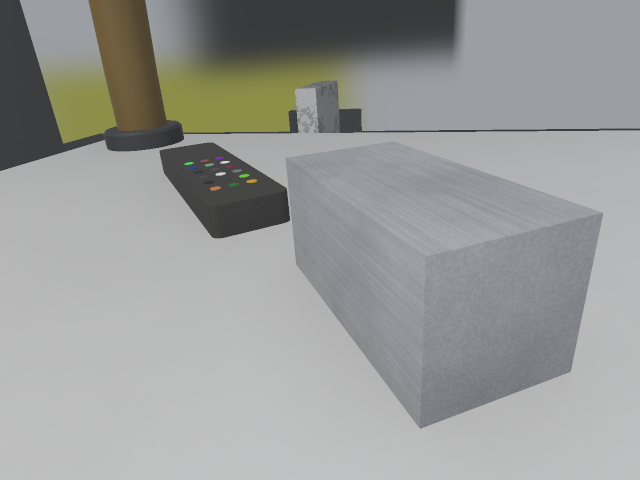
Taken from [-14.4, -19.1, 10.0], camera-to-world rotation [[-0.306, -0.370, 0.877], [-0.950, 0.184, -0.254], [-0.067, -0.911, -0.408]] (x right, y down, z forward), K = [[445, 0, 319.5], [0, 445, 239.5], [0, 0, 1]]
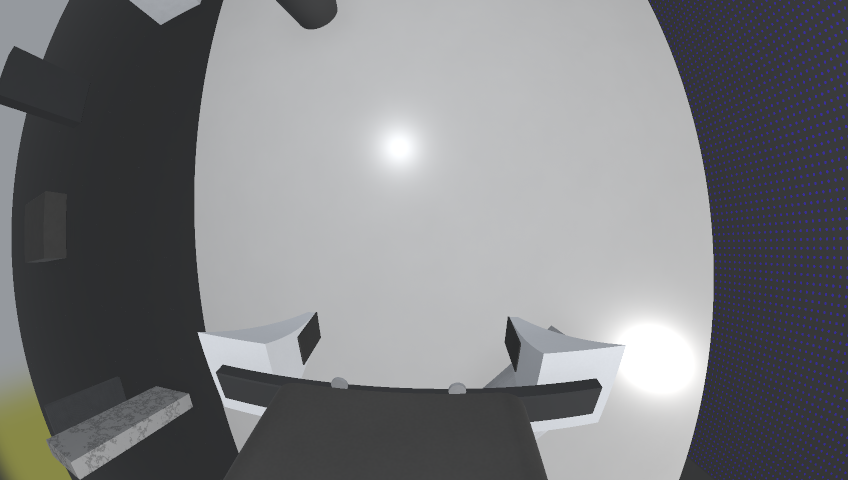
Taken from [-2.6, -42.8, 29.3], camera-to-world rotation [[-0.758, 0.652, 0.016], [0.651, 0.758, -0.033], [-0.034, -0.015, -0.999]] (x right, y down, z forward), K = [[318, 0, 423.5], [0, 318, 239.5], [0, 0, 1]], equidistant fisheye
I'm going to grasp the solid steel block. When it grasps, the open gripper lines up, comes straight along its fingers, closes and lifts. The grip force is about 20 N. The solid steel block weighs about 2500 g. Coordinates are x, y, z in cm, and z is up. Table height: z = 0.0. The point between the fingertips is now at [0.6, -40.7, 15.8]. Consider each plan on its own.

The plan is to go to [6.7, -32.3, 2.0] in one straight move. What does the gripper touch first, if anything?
The solid steel block

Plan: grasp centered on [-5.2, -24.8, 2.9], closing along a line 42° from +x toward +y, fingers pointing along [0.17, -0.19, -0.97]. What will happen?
It slips out of the fingers as they lift.

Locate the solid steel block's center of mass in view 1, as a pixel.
[403, 246]

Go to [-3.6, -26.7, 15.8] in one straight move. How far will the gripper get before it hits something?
All the way

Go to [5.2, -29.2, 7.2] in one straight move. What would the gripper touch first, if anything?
Nothing

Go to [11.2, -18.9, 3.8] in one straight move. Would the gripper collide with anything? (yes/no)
no
